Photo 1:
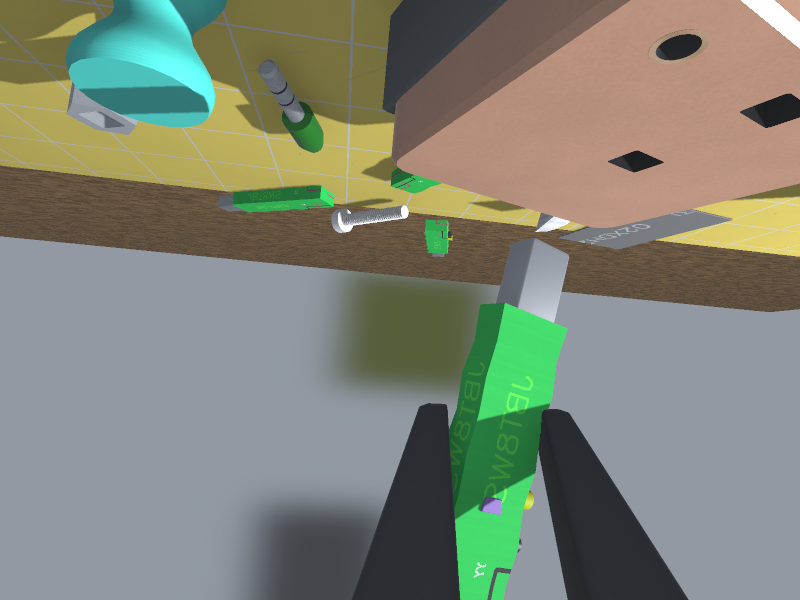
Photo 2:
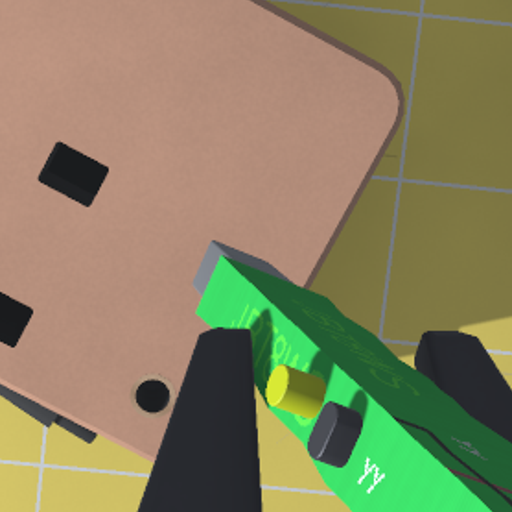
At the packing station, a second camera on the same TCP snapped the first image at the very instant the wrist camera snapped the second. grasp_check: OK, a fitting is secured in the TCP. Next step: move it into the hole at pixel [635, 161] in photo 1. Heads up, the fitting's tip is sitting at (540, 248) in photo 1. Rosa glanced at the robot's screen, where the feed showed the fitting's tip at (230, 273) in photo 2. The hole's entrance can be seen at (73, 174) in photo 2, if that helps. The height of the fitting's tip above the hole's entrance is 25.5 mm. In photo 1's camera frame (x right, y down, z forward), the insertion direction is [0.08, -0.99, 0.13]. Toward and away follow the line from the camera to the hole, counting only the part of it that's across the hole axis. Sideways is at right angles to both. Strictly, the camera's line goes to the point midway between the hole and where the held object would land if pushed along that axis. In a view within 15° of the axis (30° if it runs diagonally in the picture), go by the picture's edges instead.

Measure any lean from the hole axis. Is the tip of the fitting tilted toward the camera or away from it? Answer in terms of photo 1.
away
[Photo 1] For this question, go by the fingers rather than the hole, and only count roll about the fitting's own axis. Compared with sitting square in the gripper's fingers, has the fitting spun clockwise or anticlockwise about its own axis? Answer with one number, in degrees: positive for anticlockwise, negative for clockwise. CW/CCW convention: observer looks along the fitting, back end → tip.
-24
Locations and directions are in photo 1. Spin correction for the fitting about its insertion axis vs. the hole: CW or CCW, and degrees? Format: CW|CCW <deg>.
CW 4
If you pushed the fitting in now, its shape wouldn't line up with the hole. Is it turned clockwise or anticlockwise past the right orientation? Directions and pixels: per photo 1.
It's turned anticlockwise past it.
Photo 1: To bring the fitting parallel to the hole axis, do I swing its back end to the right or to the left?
right
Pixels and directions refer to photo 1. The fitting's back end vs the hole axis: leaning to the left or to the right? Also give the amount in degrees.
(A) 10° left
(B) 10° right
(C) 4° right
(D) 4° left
A
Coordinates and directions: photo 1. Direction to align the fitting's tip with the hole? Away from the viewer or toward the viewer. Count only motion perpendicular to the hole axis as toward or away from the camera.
away
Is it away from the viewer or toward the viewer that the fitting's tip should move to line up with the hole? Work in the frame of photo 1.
away
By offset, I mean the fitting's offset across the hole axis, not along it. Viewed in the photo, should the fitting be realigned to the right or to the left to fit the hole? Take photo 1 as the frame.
Right
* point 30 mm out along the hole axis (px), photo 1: (633, 288)
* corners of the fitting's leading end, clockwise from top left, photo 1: (511, 243), (534, 237), (569, 254), (545, 259)
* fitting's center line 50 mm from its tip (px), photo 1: (479, 499)
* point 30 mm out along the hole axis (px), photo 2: (53, 201)
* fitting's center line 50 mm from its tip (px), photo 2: (391, 431)
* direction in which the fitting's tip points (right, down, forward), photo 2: [-0.21, -0.13, 0.97]
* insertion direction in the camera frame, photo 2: [-0.01, -0.08, 1.00]
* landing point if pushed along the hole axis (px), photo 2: (217, 238)
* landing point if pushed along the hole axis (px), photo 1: (545, 130)
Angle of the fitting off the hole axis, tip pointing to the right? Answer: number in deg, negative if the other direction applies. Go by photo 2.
-12
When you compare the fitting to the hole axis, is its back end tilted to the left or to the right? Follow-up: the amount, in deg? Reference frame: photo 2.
right, 12°
